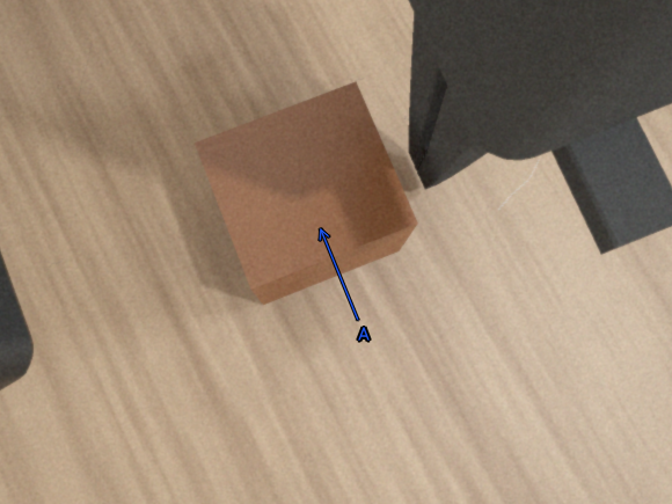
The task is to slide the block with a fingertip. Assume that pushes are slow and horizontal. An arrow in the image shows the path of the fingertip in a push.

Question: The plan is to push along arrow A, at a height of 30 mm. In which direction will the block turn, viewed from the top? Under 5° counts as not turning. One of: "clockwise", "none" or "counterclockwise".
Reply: none
